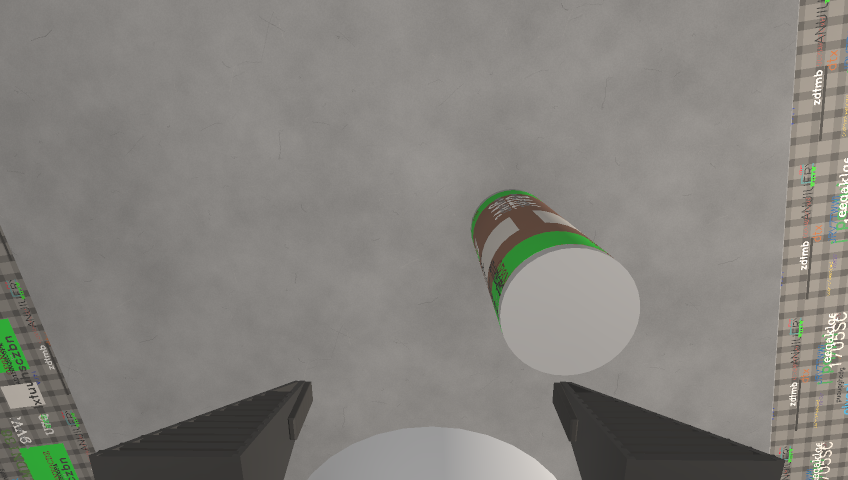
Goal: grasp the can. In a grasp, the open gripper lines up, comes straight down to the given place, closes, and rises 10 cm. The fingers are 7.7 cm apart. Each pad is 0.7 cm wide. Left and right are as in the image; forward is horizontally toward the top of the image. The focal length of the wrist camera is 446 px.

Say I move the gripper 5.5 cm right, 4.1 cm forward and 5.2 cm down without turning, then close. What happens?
It slips out as the fingers close.

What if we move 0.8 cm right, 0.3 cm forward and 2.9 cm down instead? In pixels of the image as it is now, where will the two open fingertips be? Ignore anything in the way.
[351, 338] and [554, 338]

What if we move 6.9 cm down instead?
[350, 303] and [514, 303]

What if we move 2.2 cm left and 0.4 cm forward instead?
[242, 379] and [482, 380]

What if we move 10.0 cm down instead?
[360, 279] and [503, 279]
